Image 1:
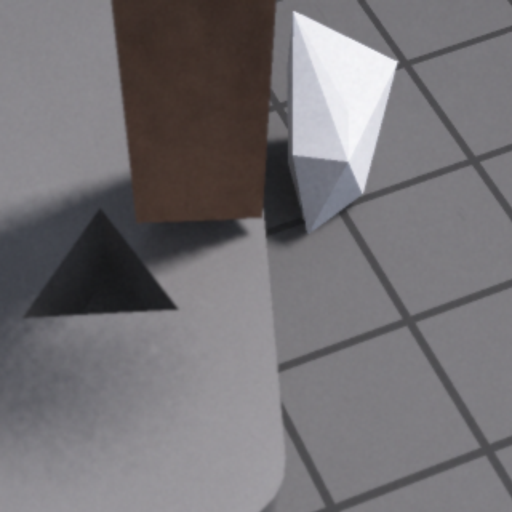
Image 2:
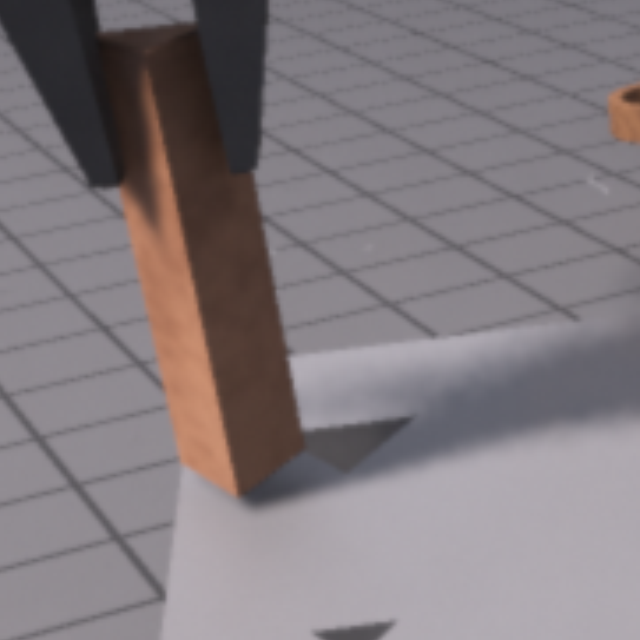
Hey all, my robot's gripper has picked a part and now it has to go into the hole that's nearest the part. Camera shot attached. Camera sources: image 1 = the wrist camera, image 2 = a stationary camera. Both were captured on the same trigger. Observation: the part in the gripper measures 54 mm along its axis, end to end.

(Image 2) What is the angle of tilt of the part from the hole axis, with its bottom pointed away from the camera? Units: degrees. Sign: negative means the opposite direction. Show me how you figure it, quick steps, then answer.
Bottom at [242, 471]
50 mm back along its center line: [159, 73]
If it were straight, that would be at [159, 73]
The difference has a component of 0.0 px further from the camera
At about 1.83 px/mm, that's 0.0 / 1.83 = 0.0 mm
Its top leans asin(0.0 / 50) = 0° that way
Answer: 0
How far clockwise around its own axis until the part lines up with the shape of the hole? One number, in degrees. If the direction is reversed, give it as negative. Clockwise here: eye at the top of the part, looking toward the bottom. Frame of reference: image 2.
-1
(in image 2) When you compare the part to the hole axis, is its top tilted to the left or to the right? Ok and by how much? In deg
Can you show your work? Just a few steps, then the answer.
Bottom at [242, 471]
50 mm back along its center line: [159, 73]
If it were straight, that would be at [159, 73]
The difference has a component of 0.0 px to the right
At about 8.7 px/mm, that's 0.0 / 8.7 = 0.0 mm
Its top leans asin(0.0 / 50) = 0° that way
Answer: 0 degrees
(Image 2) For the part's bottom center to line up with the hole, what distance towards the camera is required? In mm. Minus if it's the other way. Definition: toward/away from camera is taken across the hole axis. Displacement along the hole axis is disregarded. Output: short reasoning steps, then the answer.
Image 2: bottom at [242, 471], hole at [345, 440]
Image 1: bottom at [198, 194], hole at [100, 277]
Let g be the gap along the axis, d the offset away from image 2's camera, and s the offset to the right in image 2
s ≈ -14.1 mm
In image 2 it looks -2.1 mm out along the axis: 0.93 g + 0.36 d + 0.01 s = -2.1
In image 1 it looks 8.2 mm out along the axis: 0.65 g - 0.76 d + 0.05 s = 8.2
Solving: g = 1.8 mm, d = -10.2 mm
Answer: -10.2
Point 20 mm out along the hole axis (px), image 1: [78, 153]
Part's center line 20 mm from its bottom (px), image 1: [195, 58]
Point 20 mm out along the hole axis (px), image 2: [319, 296]
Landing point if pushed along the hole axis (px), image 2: [245, 485]
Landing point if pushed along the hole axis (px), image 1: [198, 205]
